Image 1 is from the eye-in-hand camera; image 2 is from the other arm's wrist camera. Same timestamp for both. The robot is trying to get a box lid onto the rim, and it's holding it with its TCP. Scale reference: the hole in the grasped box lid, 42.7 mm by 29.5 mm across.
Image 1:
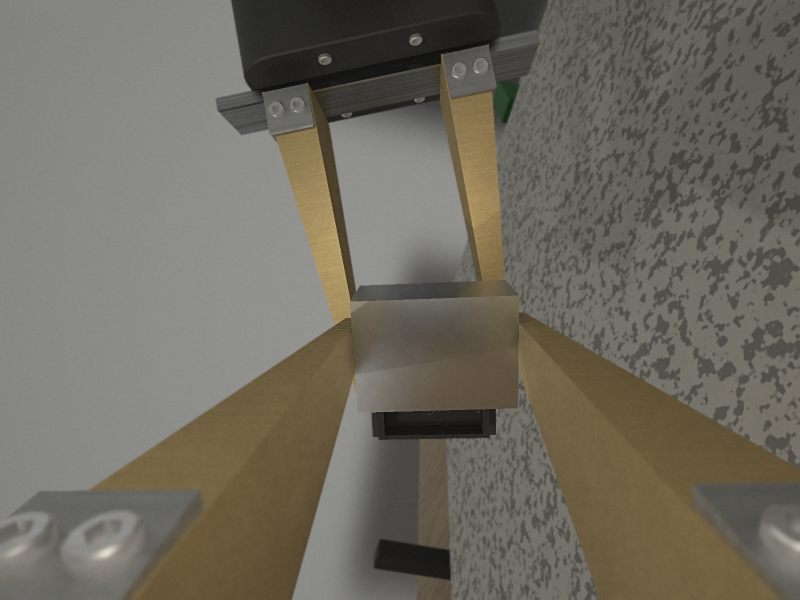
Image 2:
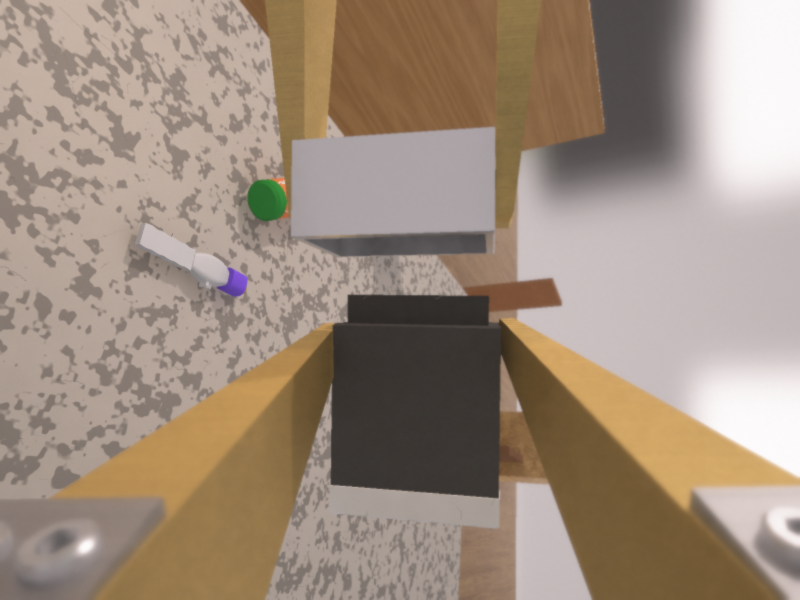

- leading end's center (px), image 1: (433, 332)
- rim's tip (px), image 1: (432, 403)
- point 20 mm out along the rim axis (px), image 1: (432, 427)
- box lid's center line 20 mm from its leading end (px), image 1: (435, 352)
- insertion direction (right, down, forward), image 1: [0.05, -0.21, 0.98]
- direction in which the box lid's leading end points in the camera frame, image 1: [0.03, -0.24, 0.97]
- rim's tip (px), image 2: (423, 296)
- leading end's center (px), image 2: (402, 246)
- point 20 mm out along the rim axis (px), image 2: (424, 233)
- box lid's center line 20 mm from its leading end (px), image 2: (402, 170)
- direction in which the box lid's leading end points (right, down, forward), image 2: [0.00, 1.00, -0.03]
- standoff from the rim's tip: 12 mm
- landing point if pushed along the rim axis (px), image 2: (402, 293)
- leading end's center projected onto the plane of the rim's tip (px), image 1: (433, 323)

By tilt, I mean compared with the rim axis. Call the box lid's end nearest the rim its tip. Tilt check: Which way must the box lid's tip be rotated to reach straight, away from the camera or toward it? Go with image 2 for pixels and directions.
The tip must be rotated 2° away from the camera.

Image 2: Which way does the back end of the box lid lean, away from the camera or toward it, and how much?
Away from the camera, 2 degrees.

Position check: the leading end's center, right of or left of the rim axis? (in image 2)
left

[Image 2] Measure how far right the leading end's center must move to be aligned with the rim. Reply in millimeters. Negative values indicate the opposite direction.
6

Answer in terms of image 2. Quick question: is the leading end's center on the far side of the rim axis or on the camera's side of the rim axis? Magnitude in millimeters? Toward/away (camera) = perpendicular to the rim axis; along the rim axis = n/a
camera's side, 30 mm

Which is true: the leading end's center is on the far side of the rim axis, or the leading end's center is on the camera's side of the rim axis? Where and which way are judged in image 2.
camera's side
